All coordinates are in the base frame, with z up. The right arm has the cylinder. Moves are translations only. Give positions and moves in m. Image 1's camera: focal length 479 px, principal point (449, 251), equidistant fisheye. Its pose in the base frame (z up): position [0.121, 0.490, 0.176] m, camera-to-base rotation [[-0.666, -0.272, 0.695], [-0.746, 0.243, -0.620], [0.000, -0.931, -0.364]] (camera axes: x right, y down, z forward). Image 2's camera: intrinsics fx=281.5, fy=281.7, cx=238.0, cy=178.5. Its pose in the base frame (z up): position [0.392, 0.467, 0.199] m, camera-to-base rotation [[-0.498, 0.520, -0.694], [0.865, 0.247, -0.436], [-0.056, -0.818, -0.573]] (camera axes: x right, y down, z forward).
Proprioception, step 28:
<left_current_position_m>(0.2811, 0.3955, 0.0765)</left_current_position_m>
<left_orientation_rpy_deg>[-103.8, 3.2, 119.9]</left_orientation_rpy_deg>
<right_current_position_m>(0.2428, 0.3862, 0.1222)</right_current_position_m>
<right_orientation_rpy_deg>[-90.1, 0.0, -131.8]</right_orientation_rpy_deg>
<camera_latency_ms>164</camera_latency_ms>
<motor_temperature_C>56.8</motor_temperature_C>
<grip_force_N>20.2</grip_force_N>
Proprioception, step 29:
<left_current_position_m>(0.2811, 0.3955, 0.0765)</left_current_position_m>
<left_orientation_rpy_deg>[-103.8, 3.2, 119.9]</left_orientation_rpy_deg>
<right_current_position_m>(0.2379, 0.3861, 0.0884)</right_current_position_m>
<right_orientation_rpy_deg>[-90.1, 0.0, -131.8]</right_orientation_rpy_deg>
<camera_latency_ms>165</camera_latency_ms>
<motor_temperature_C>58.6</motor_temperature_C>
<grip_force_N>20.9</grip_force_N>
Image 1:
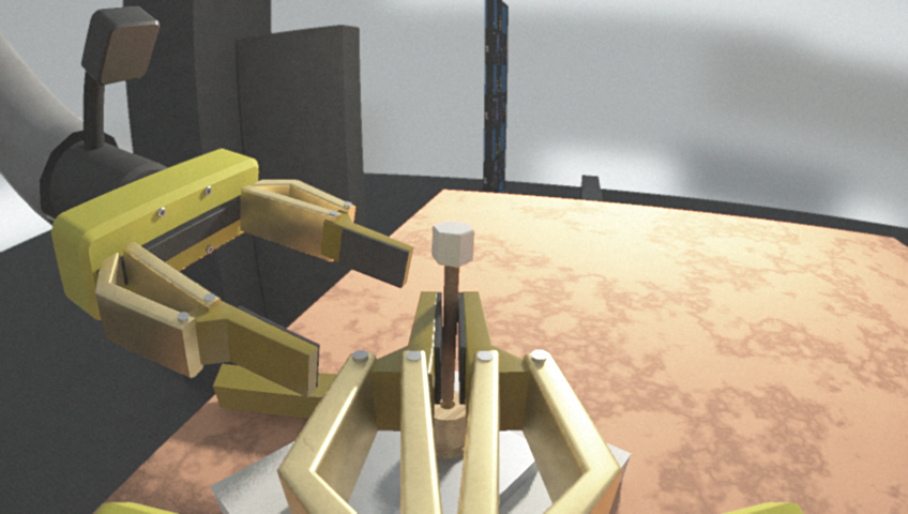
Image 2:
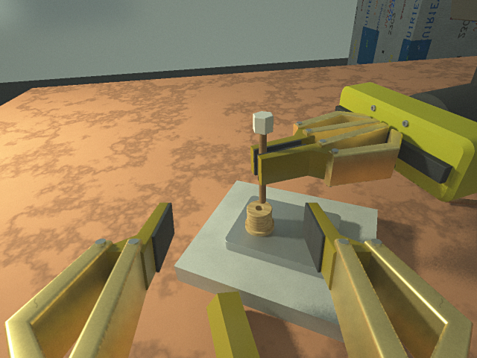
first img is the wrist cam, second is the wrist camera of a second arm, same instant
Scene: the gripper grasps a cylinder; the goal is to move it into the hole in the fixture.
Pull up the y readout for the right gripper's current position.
0.3861 m
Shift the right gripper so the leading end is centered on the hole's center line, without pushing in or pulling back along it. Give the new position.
(0.2401, 0.3843, 0.0884)
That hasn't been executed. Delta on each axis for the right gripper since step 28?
(-0.0049, -0.0001, -0.0338)
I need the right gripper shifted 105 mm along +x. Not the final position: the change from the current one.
(0.1050, 0.0000, 0.0000)
